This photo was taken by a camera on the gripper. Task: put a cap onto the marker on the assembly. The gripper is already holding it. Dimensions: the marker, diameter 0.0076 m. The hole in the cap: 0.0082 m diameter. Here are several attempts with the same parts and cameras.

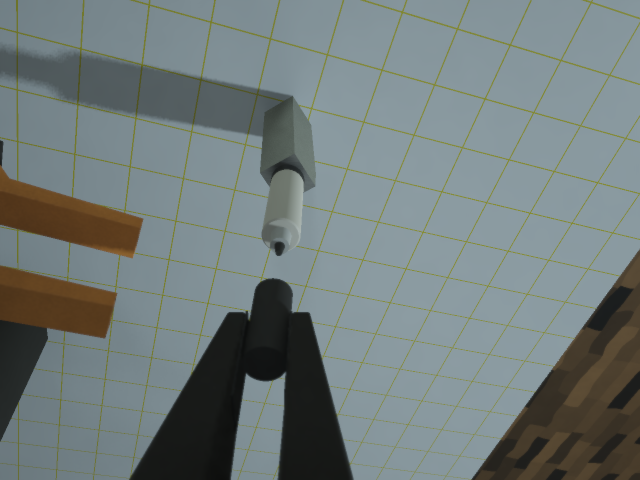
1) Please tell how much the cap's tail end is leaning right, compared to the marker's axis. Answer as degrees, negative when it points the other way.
-0.2
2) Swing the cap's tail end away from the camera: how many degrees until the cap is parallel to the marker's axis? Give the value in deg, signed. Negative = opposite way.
0.0
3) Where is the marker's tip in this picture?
(278,253)

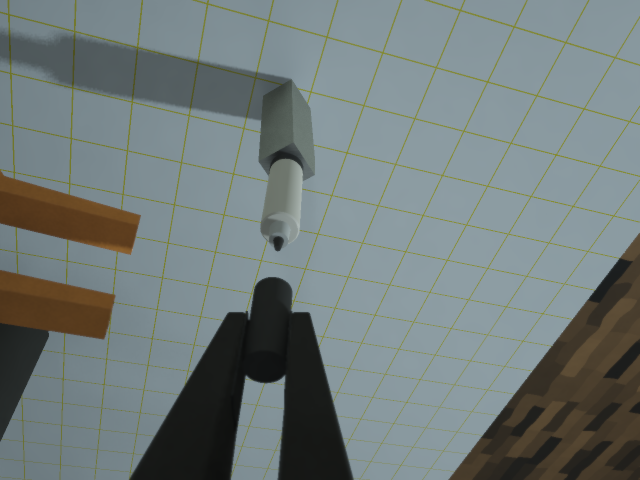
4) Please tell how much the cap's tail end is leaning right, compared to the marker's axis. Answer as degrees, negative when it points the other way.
0.0
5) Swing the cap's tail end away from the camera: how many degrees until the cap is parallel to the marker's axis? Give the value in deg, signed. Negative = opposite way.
+0.1
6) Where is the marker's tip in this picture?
(277,248)

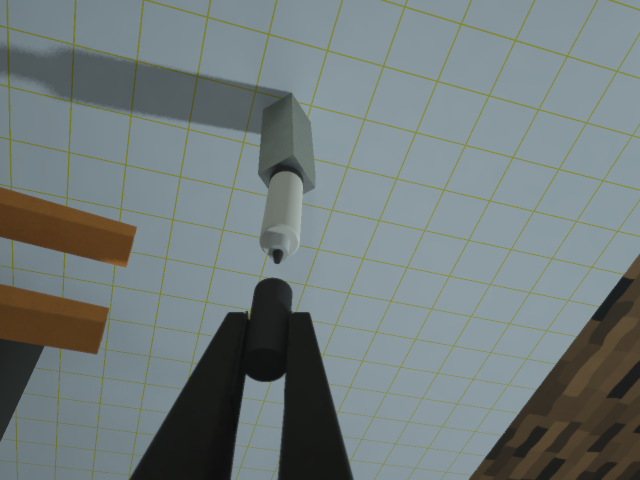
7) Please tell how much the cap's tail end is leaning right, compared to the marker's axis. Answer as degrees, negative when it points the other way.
0.0
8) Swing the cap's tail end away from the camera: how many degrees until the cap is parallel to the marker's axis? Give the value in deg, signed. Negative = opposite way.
0.0
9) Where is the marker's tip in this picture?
(277,261)

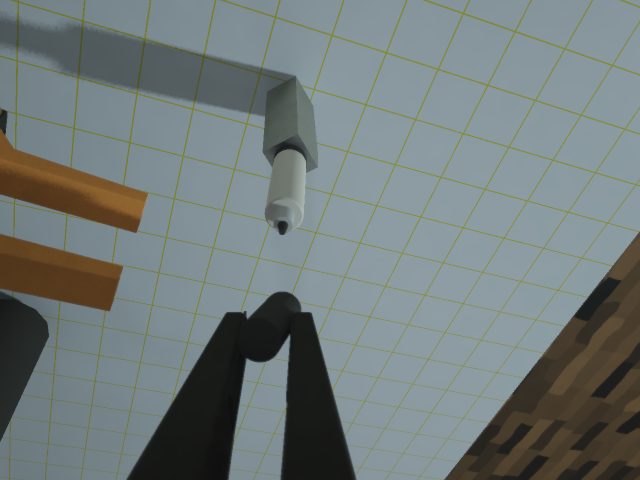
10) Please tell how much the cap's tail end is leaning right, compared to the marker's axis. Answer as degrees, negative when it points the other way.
-10.2
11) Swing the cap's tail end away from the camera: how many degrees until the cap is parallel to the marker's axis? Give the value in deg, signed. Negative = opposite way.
+22.8
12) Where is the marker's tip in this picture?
(282,232)
